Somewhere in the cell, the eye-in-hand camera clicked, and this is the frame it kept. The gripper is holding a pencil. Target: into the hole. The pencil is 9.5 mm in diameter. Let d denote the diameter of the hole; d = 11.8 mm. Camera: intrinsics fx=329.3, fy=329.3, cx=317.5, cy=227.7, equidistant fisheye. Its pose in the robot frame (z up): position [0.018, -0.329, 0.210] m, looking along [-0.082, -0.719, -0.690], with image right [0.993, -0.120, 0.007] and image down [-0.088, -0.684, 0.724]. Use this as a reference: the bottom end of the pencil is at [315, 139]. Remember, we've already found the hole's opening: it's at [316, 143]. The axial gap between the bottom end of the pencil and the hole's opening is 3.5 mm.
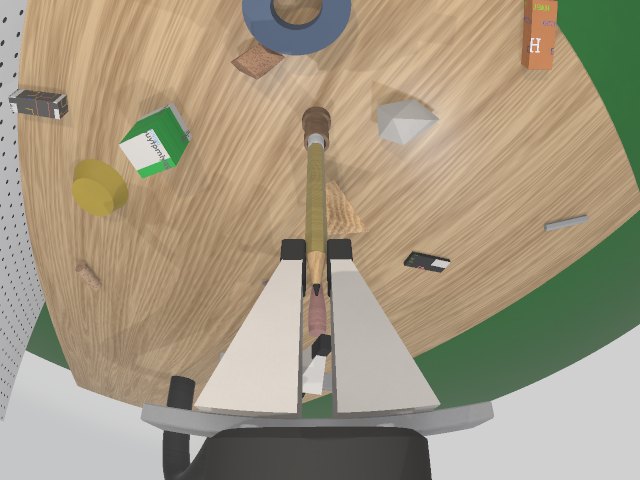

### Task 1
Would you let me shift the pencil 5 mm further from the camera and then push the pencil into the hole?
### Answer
Yes. It's already straight, so go ahead.

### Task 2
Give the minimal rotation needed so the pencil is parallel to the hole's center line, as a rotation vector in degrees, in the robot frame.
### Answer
[0, 0, 0]

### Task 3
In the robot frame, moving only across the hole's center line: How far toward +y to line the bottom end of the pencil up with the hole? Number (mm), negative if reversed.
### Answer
-5

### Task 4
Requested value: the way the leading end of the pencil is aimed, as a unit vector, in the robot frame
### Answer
[0.00, 0.00, -1.00]

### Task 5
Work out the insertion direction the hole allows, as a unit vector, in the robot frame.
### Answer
[0.00, 0.00, -1.00]
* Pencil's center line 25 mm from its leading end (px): [316, 163]
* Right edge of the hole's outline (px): [326, 143]
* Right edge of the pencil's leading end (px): [322, 139]
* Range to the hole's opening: 20.7 cm
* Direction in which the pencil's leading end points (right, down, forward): [-0.01, -0.72, 0.69]
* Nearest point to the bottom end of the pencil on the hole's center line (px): [316, 146]
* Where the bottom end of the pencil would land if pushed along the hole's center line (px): [315, 136]
